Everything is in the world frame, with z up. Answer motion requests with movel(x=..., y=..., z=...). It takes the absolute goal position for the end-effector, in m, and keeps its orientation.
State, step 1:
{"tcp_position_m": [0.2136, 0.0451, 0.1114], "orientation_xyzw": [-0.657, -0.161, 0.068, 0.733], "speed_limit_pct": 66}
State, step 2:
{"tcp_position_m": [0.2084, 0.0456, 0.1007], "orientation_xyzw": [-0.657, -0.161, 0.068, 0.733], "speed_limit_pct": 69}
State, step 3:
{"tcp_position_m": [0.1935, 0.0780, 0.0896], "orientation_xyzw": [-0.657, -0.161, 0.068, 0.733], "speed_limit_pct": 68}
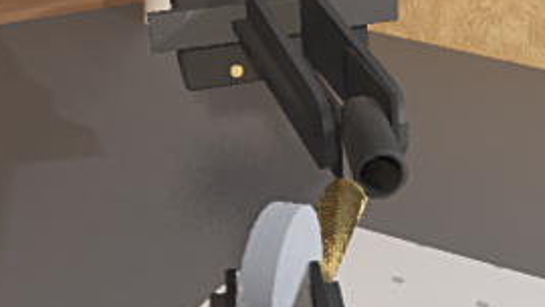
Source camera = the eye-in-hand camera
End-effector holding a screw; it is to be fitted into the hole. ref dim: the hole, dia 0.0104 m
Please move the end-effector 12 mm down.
movel(x=0.1935, y=0.0780, z=0.0776)

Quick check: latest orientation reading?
[-0.657, -0.161, 0.068, 0.733]
